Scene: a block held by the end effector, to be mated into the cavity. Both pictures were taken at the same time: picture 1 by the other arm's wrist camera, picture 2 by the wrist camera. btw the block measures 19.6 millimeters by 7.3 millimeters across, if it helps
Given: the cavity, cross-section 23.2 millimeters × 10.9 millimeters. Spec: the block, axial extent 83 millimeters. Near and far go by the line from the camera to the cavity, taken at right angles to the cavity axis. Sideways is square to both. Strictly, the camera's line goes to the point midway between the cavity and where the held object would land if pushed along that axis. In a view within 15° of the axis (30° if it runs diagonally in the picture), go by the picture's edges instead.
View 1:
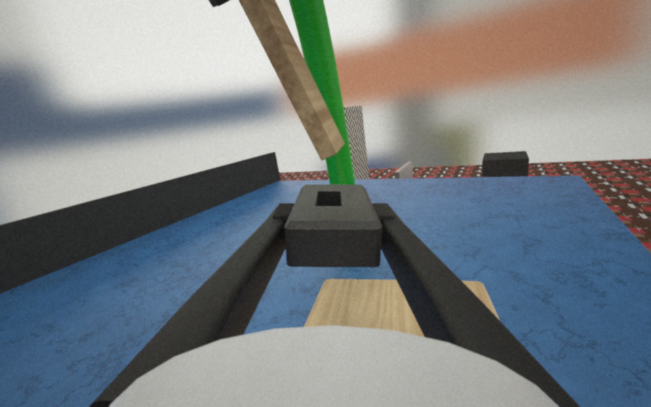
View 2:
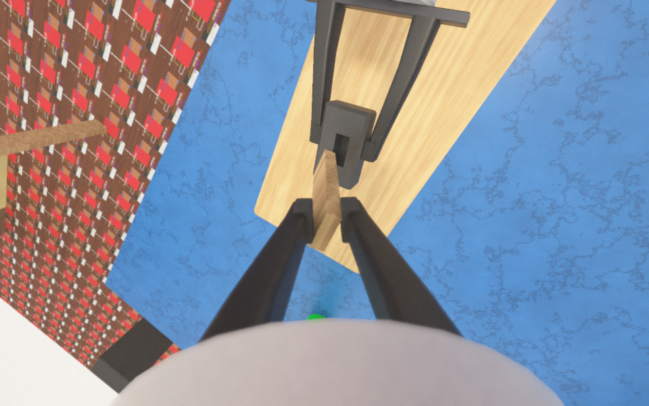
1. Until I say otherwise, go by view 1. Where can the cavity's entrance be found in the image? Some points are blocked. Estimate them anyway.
(328, 198)

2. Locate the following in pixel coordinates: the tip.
(333, 152)

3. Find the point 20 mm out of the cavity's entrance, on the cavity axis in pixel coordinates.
(328, 152)

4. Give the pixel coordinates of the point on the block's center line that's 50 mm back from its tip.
(277, 38)

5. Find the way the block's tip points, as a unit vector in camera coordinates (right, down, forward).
[0.46, 0.85, 0.26]

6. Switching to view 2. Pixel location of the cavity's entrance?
(339, 150)

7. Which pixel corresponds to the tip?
(324, 163)

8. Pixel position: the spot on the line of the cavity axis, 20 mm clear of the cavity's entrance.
(328, 157)

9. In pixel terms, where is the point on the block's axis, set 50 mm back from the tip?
(324, 197)

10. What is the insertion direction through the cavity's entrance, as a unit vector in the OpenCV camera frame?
[0.44, -0.37, 0.82]

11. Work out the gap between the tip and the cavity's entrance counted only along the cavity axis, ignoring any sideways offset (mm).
20 mm

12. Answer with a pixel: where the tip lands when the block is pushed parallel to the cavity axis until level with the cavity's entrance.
(335, 156)

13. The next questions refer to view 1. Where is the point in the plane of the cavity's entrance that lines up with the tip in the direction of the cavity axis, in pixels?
(333, 194)

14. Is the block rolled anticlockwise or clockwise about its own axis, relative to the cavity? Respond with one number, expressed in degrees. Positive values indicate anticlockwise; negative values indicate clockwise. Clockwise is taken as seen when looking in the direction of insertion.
-13

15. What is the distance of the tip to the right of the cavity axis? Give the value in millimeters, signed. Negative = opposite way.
2

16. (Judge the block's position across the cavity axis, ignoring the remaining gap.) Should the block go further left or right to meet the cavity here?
left

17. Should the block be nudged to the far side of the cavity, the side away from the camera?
No

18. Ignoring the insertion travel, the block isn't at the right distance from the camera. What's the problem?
It's too far from the camera.

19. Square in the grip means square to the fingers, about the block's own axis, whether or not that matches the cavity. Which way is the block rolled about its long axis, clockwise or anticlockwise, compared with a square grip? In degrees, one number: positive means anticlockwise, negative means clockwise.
-26

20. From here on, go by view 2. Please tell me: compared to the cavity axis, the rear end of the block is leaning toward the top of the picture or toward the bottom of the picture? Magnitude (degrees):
down, 18°

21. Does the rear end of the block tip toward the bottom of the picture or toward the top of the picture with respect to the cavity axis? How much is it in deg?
down, 18°
